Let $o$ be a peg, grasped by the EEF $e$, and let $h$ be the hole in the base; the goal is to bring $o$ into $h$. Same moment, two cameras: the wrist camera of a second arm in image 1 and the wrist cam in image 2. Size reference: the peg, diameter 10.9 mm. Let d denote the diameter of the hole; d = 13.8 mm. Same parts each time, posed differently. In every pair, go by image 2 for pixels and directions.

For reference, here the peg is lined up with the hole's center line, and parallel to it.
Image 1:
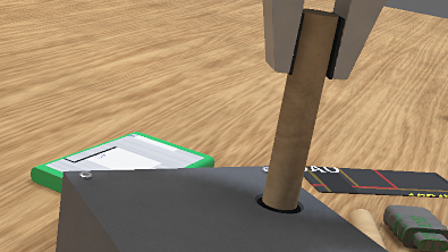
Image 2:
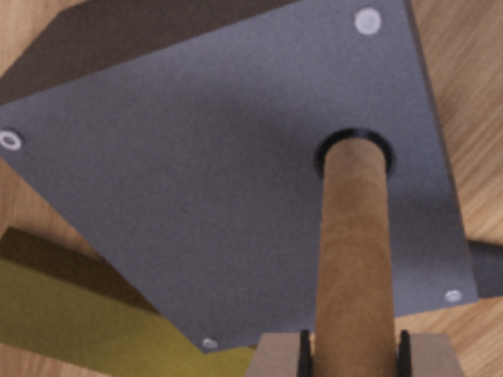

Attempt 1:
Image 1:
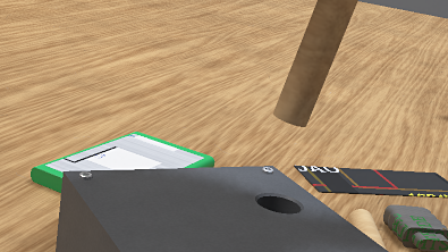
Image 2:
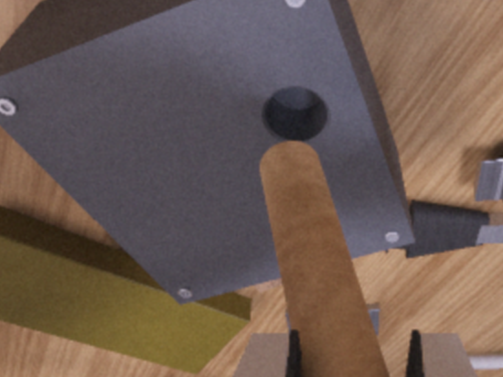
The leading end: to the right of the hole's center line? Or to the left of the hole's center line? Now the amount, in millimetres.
left, 1.0 mm
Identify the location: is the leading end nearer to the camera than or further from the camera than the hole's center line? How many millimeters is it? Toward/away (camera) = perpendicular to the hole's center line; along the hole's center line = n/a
nearer, 6.1 mm
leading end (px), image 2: (289, 166)
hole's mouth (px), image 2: (296, 117)

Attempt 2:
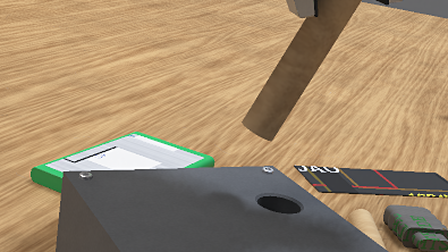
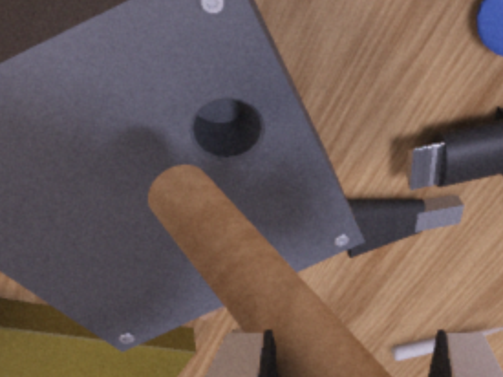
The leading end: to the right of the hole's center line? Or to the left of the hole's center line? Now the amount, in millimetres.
left, 10.6 mm
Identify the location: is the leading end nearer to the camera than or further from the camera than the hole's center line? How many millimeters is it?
nearer, 3.0 mm
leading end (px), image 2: (179, 192)
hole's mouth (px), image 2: (228, 131)

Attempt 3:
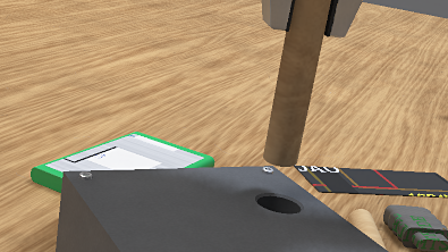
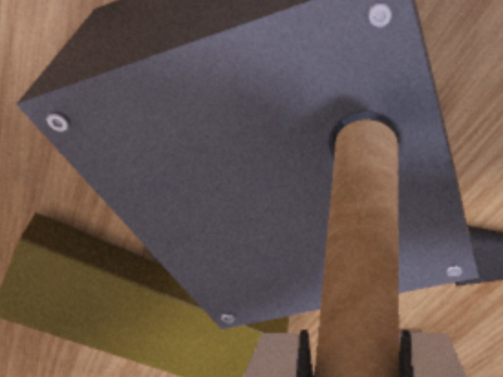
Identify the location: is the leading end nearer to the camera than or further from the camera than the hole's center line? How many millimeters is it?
nearer, 8.0 mm
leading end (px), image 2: (366, 144)
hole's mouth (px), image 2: (365, 143)

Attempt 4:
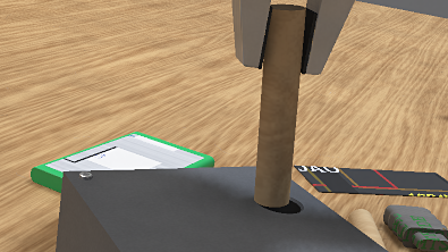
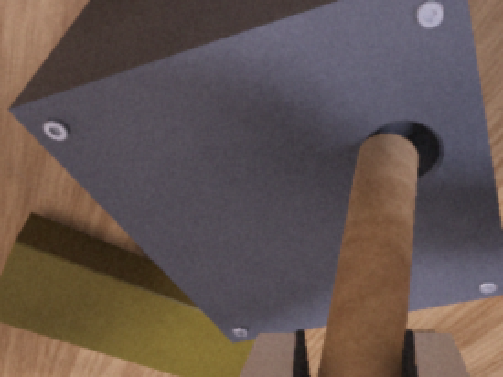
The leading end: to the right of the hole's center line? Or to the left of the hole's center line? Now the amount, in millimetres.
left, 2.6 mm
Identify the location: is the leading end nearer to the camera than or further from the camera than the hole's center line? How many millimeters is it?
nearer, 0.3 mm
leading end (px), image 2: (387, 158)
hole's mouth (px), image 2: (402, 155)
